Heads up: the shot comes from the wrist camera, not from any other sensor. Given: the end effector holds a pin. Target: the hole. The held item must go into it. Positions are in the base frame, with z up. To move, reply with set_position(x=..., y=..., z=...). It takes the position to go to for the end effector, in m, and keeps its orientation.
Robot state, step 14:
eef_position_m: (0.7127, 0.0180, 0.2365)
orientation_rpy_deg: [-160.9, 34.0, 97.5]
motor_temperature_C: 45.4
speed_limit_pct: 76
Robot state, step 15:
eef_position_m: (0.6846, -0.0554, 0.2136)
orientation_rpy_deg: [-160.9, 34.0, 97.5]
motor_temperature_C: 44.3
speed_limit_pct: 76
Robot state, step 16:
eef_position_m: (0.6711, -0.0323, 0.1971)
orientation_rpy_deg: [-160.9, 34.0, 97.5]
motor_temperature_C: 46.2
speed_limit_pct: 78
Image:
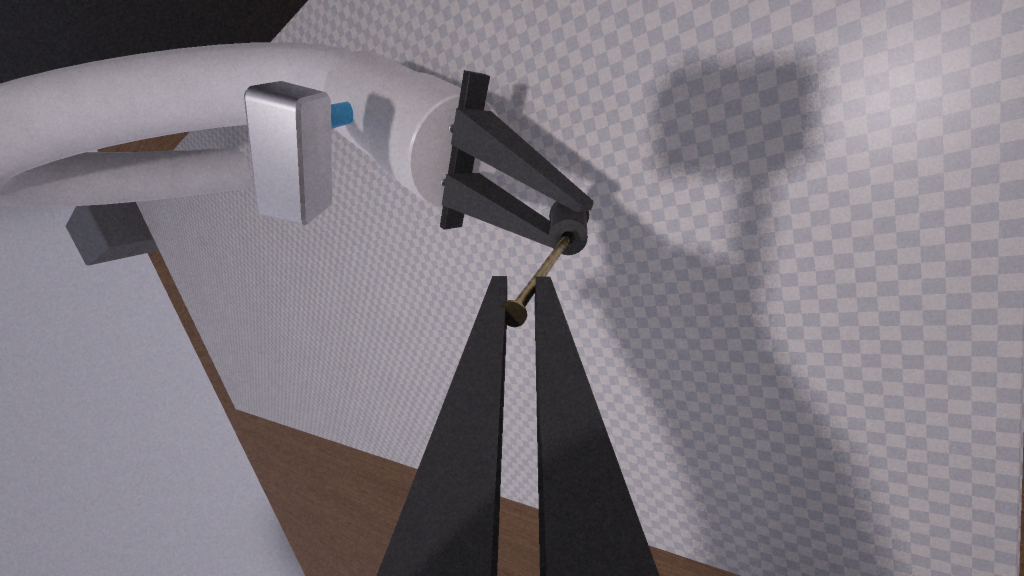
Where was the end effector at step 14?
(0.7127, 0.0180, 0.2365)
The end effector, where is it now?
(0.6711, -0.0323, 0.1971)
